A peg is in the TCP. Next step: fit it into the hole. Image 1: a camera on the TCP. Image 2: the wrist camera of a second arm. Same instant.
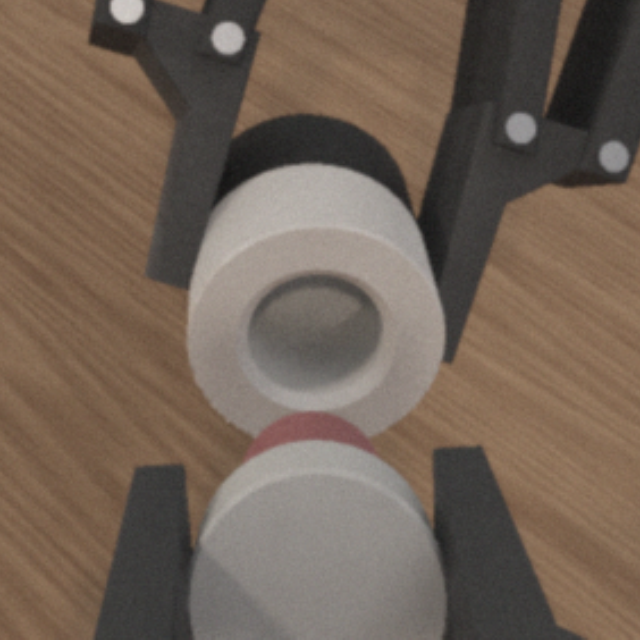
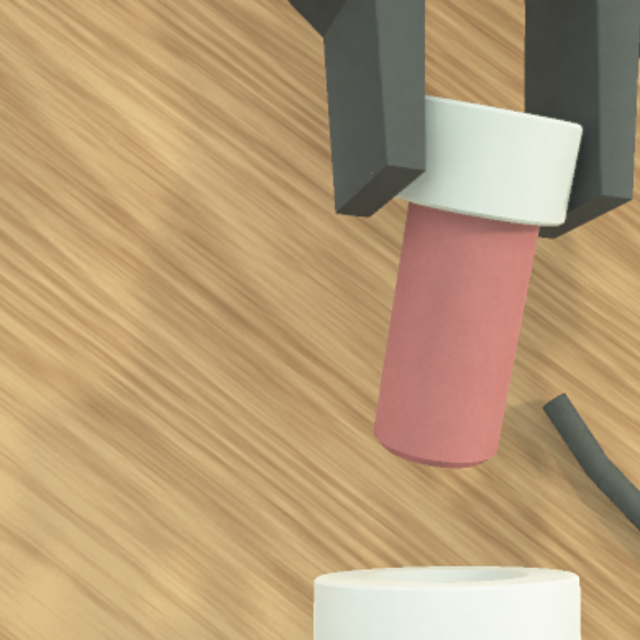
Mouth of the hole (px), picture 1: [316, 341]
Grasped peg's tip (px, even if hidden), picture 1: [311, 481]
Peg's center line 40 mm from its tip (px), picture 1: [316, 575]
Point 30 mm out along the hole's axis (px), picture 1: [330, 475]
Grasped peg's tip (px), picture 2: [434, 448]
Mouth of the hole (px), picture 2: [447, 575]
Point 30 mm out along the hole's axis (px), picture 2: [446, 354]
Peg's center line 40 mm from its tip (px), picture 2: [481, 173]
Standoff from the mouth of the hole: 17.6 mm
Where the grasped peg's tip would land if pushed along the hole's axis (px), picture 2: [434, 569]
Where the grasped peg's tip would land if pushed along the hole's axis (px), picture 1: [305, 404]

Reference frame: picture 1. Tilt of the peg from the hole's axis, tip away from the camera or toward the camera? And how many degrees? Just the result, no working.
Away, 23.4°

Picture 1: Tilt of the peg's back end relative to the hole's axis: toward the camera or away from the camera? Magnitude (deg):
Toward, 23.4°

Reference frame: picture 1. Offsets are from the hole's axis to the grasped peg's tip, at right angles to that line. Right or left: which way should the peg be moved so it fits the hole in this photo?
right

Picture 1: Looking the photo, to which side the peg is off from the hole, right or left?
Left

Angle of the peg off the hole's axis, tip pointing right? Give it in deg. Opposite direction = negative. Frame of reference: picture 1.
0.2

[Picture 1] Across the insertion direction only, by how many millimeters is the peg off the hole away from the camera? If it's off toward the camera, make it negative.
+9.8 mm

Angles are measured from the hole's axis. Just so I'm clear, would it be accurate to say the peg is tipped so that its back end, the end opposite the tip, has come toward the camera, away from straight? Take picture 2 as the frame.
Yes
